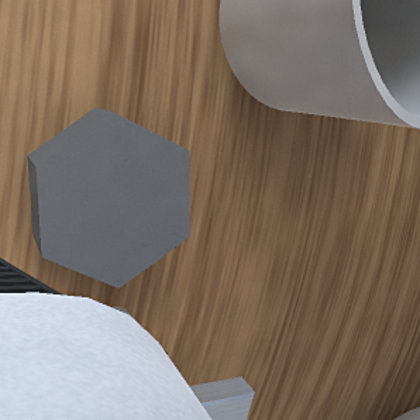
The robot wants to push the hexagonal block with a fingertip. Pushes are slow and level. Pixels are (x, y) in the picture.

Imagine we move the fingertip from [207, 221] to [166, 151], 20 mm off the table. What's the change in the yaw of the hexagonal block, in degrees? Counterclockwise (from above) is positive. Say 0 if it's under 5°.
19
